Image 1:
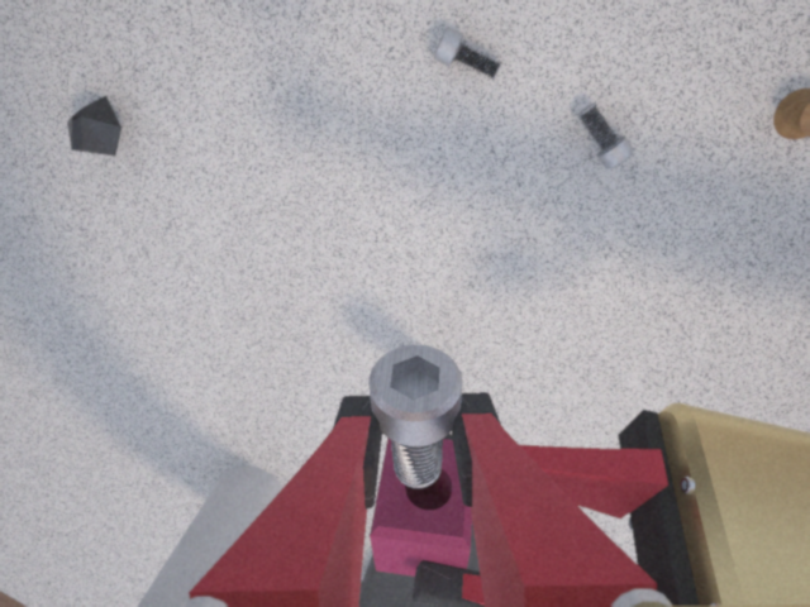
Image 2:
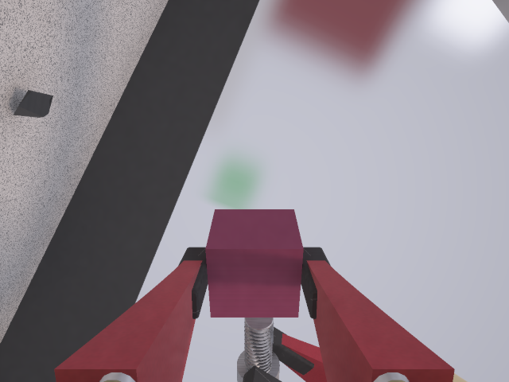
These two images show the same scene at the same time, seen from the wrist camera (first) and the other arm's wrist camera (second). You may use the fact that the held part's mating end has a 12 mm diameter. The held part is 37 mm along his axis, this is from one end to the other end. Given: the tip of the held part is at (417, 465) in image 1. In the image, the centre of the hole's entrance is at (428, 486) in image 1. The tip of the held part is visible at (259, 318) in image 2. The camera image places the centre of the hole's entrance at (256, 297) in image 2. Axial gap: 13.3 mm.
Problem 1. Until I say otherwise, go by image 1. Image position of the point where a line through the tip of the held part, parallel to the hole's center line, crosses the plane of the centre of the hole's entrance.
(417, 489)

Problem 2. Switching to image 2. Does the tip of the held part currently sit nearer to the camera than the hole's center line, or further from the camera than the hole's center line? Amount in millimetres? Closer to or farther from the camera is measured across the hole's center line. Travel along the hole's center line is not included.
2.8 mm further

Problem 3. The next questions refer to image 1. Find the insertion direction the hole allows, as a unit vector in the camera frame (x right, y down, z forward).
[0.02, 0.69, 0.73]

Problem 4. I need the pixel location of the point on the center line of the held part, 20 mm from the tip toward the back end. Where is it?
(416, 423)

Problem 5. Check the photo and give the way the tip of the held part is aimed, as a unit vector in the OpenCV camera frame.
[0.03, 0.69, 0.72]

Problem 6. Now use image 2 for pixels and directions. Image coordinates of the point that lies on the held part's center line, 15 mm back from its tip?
(258, 344)

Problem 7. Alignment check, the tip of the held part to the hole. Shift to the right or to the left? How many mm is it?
1.0 mm left

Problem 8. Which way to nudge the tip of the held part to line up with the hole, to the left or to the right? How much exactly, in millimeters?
1.0 mm left

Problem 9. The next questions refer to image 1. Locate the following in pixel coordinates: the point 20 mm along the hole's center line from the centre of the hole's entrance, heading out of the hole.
(429, 450)

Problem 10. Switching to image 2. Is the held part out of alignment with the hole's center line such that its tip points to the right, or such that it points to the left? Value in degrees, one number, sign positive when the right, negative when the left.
+0.4

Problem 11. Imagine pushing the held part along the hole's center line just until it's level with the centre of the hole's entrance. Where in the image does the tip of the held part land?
(259, 291)

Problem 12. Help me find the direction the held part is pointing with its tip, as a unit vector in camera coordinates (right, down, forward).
[0.01, -0.91, -0.42]

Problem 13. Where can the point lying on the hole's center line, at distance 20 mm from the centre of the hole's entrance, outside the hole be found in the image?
(256, 336)

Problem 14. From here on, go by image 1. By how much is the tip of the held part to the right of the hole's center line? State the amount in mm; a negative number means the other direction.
-2.9

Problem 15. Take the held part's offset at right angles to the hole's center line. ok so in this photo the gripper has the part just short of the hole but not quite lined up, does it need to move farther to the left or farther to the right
farther to the right
